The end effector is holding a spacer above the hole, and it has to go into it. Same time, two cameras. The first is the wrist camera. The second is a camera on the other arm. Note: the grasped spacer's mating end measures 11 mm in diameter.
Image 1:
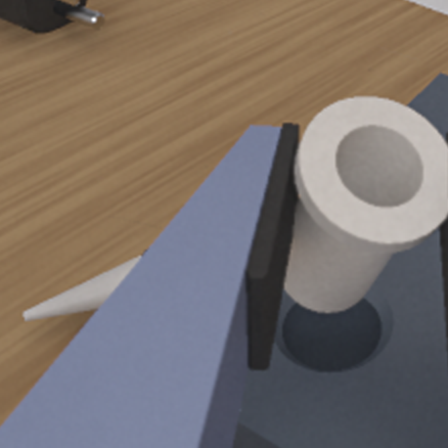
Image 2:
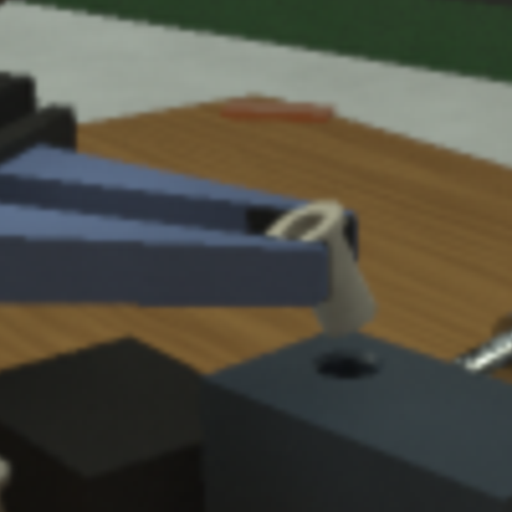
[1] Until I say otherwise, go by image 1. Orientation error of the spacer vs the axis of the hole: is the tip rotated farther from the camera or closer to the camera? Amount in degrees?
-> farther, 21°
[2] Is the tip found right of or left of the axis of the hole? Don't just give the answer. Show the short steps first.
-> Tip at (325, 261), hole at (332, 319)
Gap along the axis ≈ 8.6 mm
Pushed straight in, it lands at (324, 318)
Its miss has a component of 8.7 px left
Scale that way ≈ 8.82 px/mm
Offset = 8.7 / 8.82 = 1.0 mm
Final answer: left
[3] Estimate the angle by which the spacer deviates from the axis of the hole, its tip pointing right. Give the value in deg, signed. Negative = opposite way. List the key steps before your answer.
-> Tip at (325, 261)
20 mm back along its center line: (377, 168)
If it were straight, that would be at (330, 107)
The difference has a component of 48.1 px right
At about 10.57 px/mm, that's 48.1 / 10.57 = 4.6 mm
Its top leans asin(4.6 / 20) = 13° that way, so its tip points left
Final answer: -13
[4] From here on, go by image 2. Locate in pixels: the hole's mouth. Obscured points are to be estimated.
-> (348, 364)
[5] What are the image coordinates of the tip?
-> (349, 318)
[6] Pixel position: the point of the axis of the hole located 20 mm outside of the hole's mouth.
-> (348, 261)
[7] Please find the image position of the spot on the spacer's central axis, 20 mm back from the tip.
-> (305, 228)
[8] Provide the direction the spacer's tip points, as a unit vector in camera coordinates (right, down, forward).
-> [0.39, 0.76, 0.52]
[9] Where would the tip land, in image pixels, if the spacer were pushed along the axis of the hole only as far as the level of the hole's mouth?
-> (349, 362)
